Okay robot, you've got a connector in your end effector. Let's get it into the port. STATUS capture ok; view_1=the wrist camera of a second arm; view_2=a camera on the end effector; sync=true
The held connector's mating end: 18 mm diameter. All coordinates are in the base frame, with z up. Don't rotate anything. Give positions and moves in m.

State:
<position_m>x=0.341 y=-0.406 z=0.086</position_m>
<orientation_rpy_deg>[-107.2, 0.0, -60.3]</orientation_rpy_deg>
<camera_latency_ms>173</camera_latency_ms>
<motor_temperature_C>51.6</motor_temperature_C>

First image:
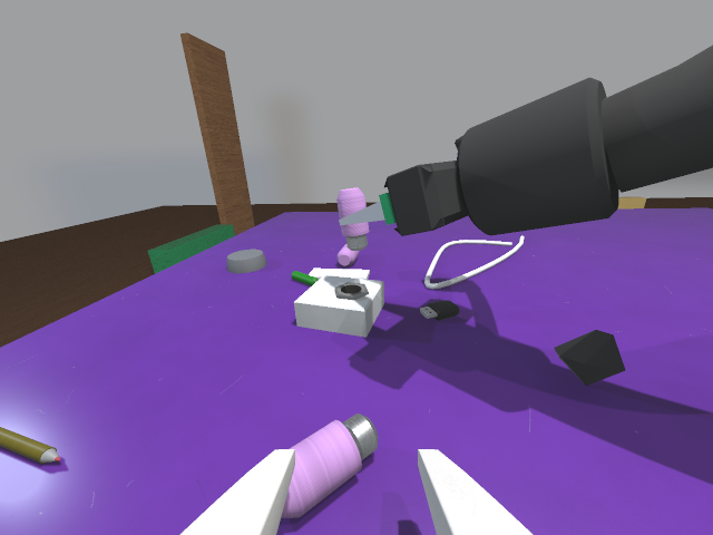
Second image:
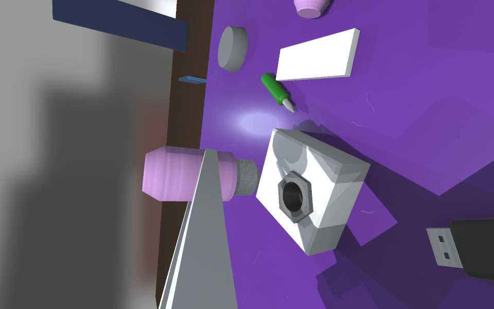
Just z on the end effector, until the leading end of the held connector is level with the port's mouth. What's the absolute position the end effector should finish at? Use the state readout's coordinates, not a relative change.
x=0.341 y=-0.406 z=0.054
